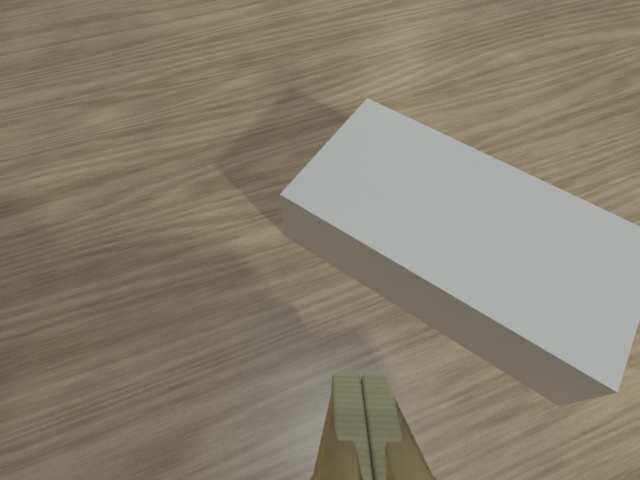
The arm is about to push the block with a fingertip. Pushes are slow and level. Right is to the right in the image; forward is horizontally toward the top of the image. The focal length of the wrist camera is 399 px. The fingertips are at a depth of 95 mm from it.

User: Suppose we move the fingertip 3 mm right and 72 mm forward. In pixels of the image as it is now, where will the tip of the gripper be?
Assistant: [358, 167]

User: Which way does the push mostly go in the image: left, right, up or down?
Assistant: up

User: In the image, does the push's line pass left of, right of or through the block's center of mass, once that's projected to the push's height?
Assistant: Left of it

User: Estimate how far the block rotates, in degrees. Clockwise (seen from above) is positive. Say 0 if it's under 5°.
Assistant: 33

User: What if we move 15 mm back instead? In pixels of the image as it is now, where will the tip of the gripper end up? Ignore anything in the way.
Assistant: [361, 476]

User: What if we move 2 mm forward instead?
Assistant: [358, 397]
